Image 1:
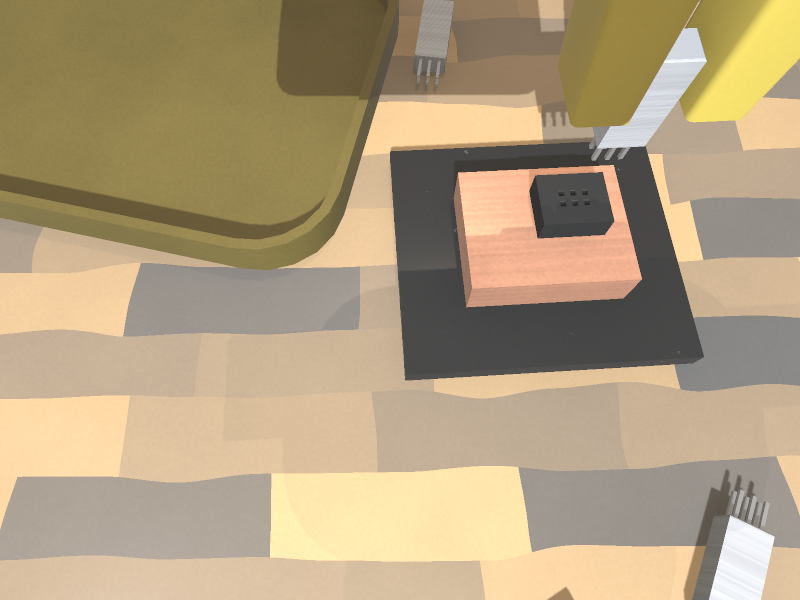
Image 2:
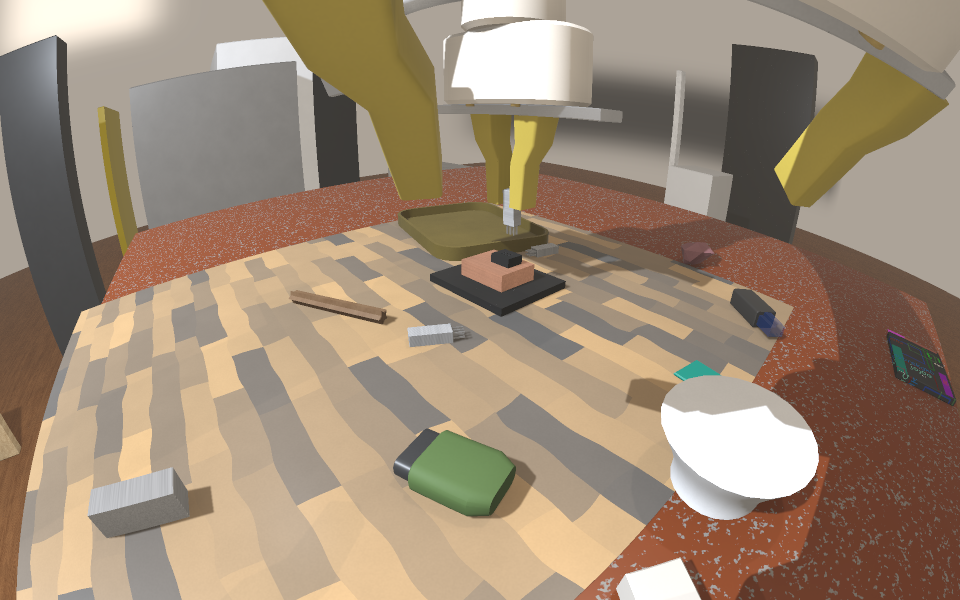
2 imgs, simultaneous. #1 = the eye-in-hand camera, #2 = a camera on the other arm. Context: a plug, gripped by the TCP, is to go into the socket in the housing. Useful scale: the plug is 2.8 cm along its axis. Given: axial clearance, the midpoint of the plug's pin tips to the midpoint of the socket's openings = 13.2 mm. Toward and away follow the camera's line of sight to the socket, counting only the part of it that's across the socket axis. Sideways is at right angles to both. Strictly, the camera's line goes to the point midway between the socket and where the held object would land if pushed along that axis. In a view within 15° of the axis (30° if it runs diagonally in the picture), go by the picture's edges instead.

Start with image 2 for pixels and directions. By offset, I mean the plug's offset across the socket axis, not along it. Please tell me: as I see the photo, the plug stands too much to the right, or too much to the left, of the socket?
Too much to the right

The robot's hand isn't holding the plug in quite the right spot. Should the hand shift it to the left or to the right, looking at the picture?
It should shift it to the left.

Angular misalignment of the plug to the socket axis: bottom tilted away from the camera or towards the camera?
away

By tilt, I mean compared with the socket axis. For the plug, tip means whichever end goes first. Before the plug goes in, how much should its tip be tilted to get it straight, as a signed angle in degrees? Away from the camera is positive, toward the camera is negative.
-3°

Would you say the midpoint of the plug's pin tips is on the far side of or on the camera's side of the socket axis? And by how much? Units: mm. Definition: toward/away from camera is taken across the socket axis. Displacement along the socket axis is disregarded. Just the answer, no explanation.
0.5 mm to the camera's side

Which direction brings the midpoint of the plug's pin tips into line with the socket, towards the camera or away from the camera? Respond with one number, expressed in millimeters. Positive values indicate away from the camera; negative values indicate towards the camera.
0.5
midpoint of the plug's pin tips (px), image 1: [605, 152]
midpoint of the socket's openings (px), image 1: [574, 197]
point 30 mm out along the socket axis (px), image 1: [628, 96]
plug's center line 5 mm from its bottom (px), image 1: [615, 136]
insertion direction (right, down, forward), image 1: [-0.01, 0.38, 0.92]
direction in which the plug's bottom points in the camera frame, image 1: [-0.01, 0.32, 0.95]
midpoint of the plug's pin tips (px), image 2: [512, 234]
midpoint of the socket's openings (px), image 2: [506, 254]
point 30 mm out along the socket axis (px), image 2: [508, 206]
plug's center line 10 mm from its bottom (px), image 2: [511, 218]
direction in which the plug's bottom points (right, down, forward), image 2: [0.04, 0.86, 0.51]
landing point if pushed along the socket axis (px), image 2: [511, 254]
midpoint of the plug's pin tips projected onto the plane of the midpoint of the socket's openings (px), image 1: [584, 191]

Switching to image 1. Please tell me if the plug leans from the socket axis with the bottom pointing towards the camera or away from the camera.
away

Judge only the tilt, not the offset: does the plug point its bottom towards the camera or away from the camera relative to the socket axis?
away
